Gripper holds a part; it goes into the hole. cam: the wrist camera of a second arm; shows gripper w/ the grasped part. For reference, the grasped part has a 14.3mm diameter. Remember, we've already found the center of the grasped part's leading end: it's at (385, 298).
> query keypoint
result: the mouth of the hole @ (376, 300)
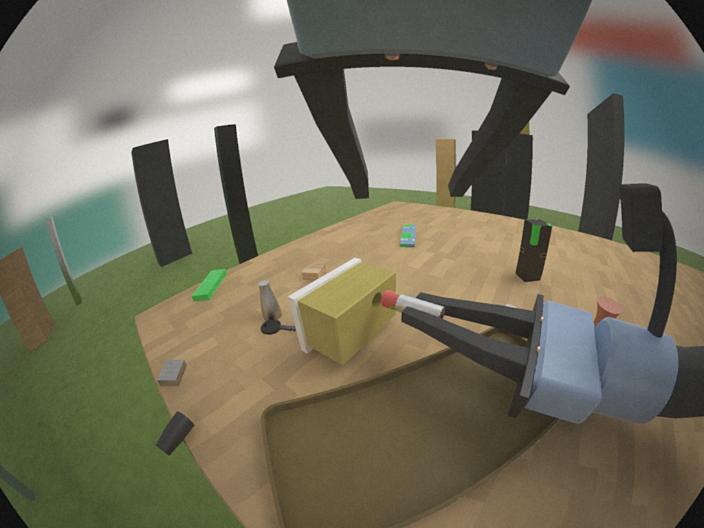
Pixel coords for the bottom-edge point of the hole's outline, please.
(374, 309)
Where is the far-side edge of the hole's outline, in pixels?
(380, 301)
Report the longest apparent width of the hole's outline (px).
18
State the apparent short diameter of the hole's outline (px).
9
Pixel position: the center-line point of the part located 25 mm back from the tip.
(412, 306)
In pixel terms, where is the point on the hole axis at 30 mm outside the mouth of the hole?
(408, 311)
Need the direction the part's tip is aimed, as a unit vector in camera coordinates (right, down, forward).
[-0.78, -0.22, 0.59]
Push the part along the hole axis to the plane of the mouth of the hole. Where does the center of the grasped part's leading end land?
(378, 295)
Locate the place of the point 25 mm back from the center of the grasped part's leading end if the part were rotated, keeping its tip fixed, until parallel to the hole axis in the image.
(412, 306)
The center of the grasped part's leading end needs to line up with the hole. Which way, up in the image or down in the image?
down
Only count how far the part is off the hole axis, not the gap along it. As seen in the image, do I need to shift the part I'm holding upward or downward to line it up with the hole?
downward
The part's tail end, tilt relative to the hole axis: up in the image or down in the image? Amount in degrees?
0 deg
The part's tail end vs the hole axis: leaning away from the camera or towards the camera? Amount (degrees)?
0 deg
